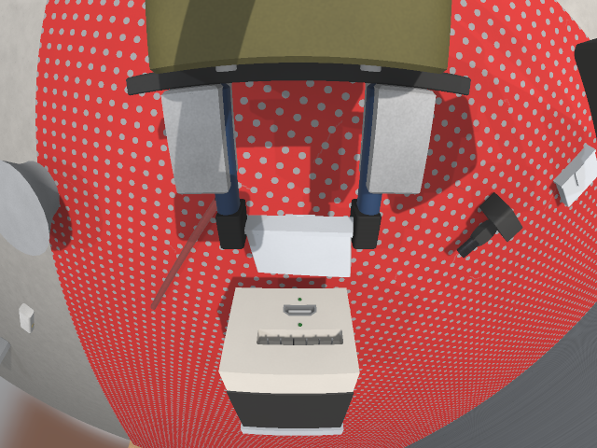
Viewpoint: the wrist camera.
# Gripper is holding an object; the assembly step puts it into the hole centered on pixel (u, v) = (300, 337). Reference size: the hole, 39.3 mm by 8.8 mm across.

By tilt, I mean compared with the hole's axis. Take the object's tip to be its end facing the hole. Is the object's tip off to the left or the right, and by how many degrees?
The right, 6°
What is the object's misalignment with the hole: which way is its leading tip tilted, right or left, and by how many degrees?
Right, 6 degrees
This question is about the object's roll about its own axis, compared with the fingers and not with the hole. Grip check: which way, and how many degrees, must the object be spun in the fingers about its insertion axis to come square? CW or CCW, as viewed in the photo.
CCW 10°
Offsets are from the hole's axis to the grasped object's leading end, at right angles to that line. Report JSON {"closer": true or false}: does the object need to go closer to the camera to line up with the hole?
{"closer": true}
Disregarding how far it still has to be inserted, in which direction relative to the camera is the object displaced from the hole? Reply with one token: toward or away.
away
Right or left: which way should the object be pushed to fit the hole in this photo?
It should be pushed to the left.
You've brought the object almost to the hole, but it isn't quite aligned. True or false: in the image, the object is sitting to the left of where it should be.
False
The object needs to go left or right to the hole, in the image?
Left
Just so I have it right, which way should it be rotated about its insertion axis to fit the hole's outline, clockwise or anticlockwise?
Anticlockwise
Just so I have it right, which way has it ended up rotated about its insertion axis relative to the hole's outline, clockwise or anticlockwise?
Clockwise
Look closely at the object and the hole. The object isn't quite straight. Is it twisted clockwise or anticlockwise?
clockwise
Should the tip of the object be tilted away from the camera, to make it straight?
No
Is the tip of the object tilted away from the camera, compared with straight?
Yes
